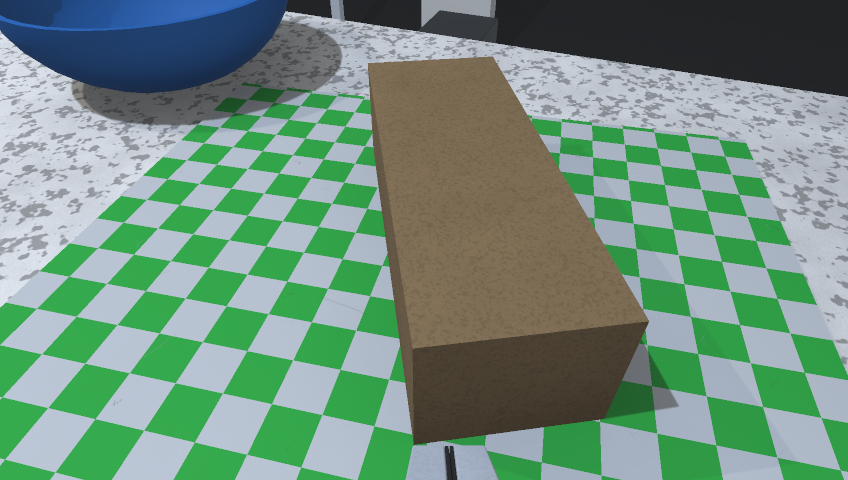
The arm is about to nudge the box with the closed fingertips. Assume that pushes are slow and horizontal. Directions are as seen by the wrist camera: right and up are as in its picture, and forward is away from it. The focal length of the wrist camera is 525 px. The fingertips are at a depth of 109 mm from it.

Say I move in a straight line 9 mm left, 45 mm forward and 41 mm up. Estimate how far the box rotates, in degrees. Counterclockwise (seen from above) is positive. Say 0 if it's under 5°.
-9
